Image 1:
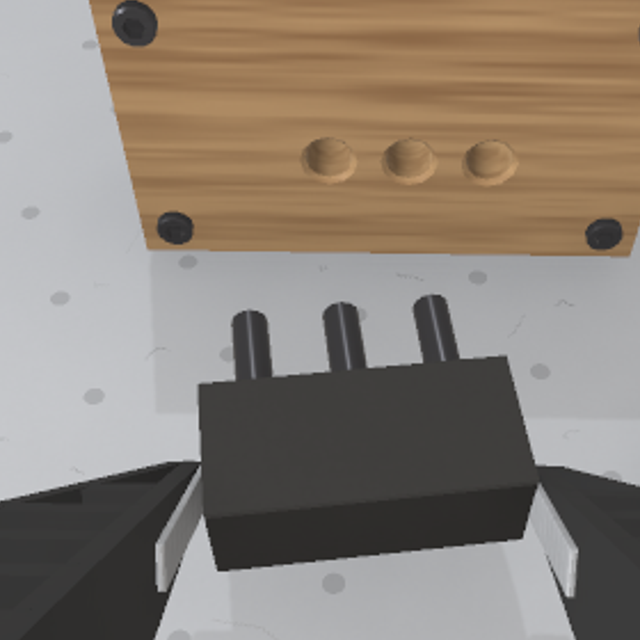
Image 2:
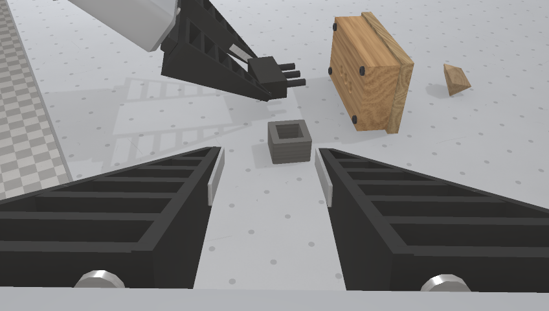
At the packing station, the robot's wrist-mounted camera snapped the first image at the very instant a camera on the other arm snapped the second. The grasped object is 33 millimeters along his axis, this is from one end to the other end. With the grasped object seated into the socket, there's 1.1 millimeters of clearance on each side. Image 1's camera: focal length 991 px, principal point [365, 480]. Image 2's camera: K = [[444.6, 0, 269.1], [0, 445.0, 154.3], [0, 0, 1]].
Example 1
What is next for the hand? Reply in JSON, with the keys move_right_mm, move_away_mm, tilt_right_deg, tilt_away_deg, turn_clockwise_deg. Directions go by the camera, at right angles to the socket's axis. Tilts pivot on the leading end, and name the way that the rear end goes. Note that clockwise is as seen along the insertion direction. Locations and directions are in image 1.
{"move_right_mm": 9.6, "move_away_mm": 0.3, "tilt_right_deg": -8, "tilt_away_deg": 0, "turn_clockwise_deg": 0}
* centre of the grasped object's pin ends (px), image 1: [340, 314]
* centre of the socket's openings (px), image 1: [409, 162]
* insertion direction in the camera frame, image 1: [0.01, -0.84, 0.54]
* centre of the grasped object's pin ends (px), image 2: [299, 73]
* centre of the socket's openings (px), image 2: [345, 78]
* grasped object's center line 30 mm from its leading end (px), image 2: [257, 78]
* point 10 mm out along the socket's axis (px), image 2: [331, 79]
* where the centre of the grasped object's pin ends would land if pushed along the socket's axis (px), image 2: [341, 71]
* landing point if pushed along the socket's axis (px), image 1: [344, 160]

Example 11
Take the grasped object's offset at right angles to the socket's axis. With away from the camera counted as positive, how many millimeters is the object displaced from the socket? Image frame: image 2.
8.4 mm

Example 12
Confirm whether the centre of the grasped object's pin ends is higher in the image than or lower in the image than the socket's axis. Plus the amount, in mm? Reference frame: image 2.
higher, 4.7 mm

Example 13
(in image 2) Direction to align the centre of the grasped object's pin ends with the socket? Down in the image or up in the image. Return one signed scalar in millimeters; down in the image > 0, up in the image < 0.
4.7
